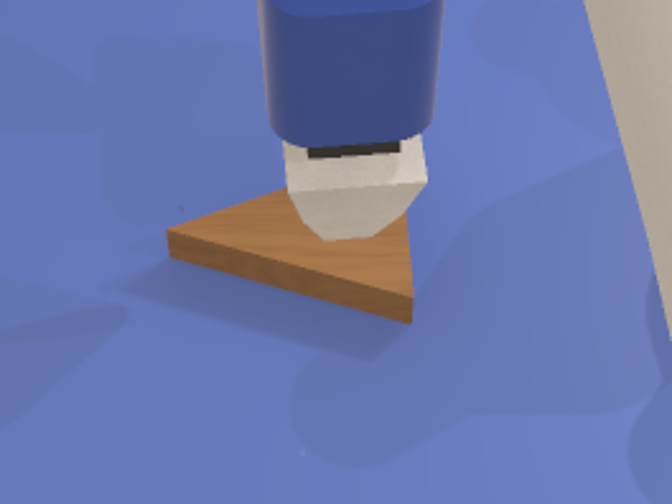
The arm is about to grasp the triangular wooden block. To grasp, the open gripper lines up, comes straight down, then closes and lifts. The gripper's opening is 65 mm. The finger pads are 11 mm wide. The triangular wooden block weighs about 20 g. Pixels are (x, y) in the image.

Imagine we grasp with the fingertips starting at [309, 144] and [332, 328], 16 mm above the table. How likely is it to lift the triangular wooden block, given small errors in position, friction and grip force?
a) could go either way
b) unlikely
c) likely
a
